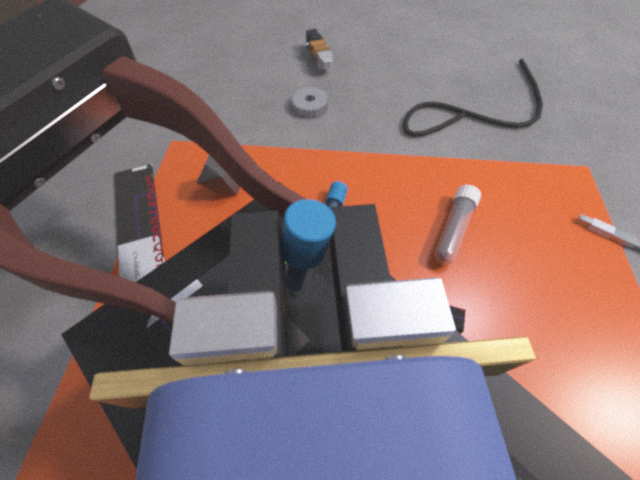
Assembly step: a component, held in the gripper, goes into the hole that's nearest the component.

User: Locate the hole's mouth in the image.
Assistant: (296,289)
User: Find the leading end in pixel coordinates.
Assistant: (293,284)
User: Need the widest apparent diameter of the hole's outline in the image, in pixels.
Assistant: 18 px
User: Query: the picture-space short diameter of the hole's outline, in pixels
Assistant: 16 px
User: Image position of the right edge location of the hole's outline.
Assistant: (305,288)
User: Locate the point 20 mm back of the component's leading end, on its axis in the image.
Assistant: (299,260)
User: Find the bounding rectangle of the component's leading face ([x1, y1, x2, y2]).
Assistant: [284, 276, 302, 292]
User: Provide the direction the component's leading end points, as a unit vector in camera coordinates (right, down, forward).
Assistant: [-0.17, 0.53, 0.83]
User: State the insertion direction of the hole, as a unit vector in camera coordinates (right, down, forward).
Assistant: [0.01, 0.53, 0.85]
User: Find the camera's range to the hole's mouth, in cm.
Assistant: 15.3 cm
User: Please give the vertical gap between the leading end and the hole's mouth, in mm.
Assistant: 11.4 mm
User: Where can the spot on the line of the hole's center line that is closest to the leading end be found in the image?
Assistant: (295,278)
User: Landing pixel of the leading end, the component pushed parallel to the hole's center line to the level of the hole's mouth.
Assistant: (295,295)
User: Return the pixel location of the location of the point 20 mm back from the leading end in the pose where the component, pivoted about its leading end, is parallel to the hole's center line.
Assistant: (289,260)
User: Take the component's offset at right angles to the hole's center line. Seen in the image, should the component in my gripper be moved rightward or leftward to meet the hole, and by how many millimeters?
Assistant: Rightward, 1.0 mm
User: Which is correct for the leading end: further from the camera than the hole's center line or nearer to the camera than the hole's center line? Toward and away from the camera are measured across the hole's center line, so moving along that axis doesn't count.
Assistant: Nearer
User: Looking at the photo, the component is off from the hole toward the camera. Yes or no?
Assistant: Yes
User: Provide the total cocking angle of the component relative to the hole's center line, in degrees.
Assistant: 10°
